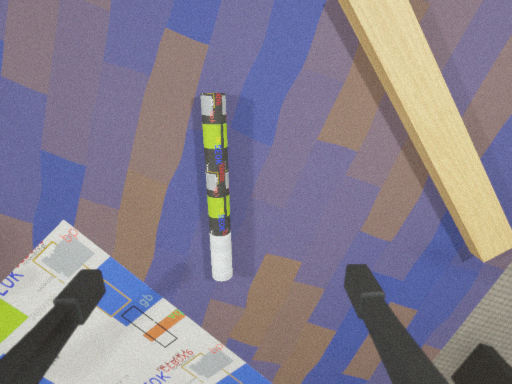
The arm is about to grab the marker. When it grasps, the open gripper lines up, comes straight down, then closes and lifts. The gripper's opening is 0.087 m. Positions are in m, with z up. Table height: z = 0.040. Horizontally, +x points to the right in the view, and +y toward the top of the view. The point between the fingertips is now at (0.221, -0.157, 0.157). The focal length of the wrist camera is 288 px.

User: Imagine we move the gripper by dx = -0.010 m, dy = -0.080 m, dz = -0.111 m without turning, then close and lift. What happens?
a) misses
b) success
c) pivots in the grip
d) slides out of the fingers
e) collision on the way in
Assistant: b
